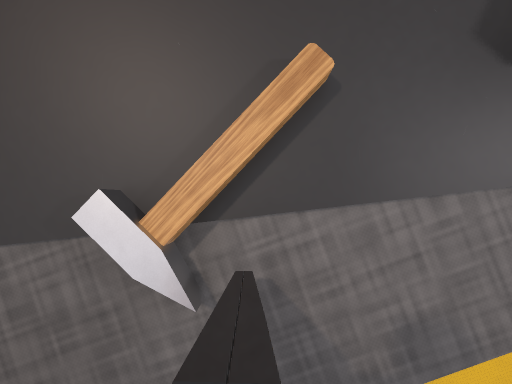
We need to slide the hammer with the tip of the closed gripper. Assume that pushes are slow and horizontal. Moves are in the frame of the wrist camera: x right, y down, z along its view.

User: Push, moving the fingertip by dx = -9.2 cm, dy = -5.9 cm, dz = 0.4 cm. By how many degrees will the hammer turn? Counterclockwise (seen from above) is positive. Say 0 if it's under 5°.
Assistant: 0
